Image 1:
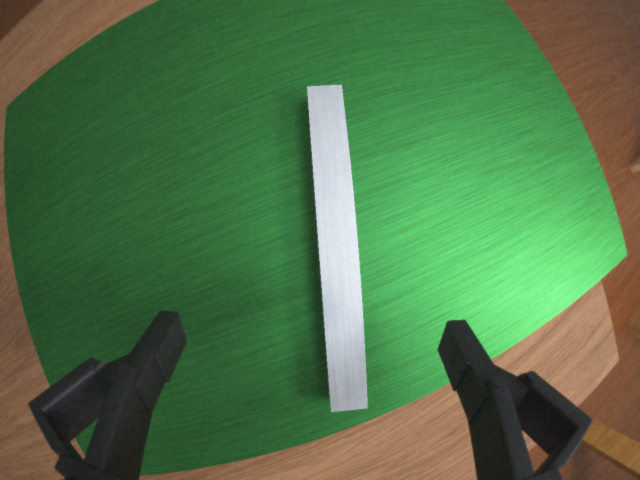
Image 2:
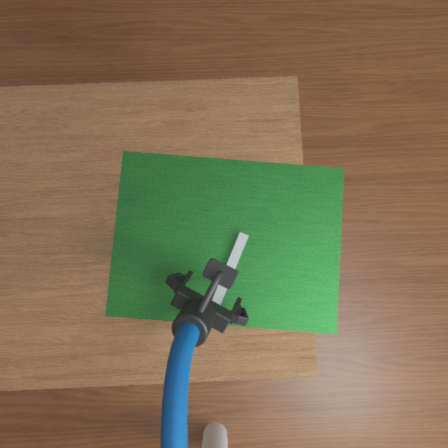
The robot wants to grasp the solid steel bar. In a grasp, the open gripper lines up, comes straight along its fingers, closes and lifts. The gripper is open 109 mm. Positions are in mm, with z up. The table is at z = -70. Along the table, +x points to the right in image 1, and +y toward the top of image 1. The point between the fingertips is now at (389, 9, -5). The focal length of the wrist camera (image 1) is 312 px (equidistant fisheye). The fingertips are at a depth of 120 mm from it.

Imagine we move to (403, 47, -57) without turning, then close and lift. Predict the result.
It's held firmly, and lifts cleanly.
